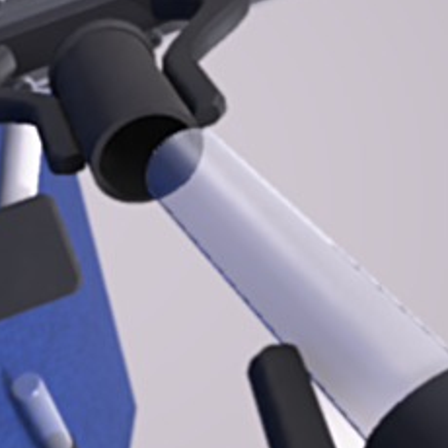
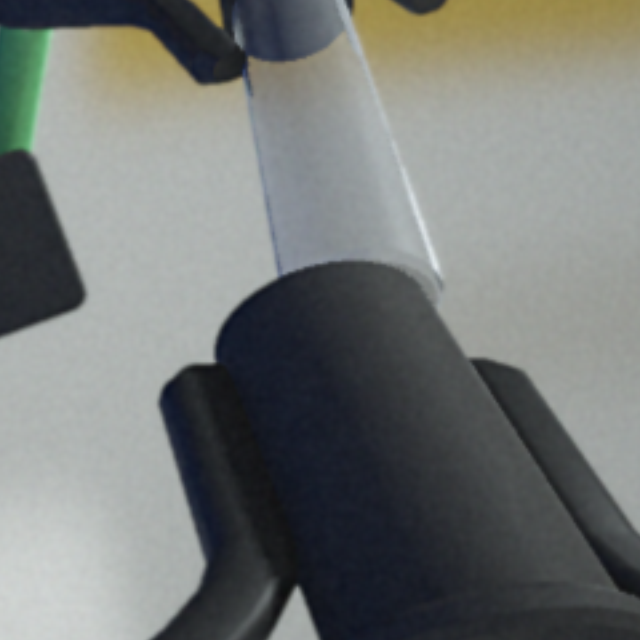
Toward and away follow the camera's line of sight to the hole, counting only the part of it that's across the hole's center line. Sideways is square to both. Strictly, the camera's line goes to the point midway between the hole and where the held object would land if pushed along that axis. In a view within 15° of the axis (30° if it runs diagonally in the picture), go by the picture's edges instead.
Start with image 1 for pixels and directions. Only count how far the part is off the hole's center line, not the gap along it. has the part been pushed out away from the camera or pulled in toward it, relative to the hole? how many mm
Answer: pushed out away from the camera, 2 mm
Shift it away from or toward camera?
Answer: Toward
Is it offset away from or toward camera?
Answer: Away
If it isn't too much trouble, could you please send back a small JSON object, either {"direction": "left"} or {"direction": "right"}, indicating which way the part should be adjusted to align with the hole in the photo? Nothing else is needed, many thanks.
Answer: {"direction": "left"}
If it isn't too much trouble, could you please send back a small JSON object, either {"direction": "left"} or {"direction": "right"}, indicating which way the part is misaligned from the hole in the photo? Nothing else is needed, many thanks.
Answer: {"direction": "right"}
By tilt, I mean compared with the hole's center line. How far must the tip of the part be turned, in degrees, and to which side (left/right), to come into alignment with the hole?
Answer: 10 degrees, right
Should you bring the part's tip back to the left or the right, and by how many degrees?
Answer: The right, 10°
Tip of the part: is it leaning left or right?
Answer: Left.
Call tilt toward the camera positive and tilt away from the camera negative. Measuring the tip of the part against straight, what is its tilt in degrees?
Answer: +6°
